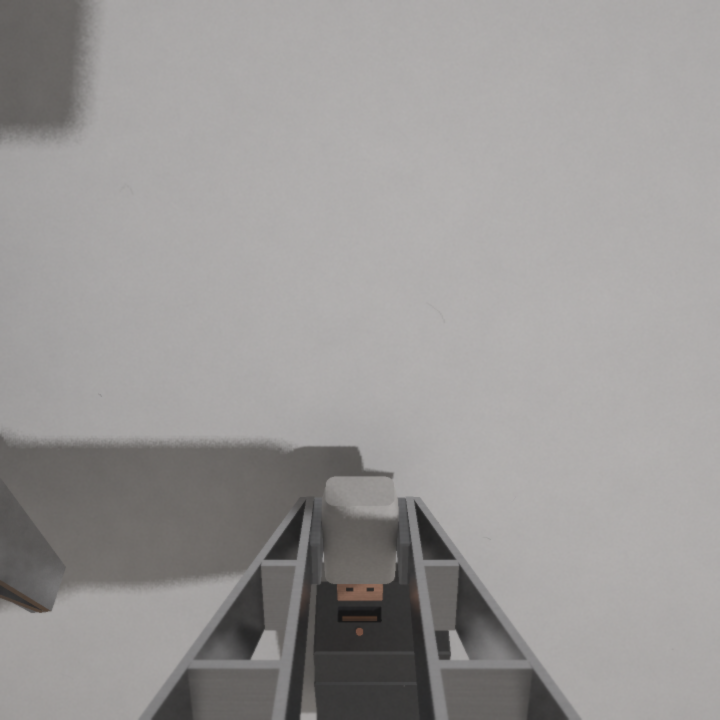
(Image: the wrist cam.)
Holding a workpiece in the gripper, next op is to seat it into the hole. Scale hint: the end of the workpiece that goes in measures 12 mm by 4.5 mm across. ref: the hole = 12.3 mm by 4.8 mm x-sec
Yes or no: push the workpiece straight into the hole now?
Yes. It's lined up and straight, so push it straight in.
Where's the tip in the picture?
[359, 593]
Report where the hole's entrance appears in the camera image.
[359, 614]
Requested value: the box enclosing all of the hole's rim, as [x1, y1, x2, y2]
[337, 606, 381, 622]
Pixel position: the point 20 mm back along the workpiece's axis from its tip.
[359, 551]
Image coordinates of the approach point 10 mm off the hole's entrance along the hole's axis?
[359, 595]
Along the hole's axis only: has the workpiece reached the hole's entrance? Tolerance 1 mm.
No
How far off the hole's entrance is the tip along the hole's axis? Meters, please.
0.011 m
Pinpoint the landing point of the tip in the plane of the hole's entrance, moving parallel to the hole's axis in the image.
[359, 614]
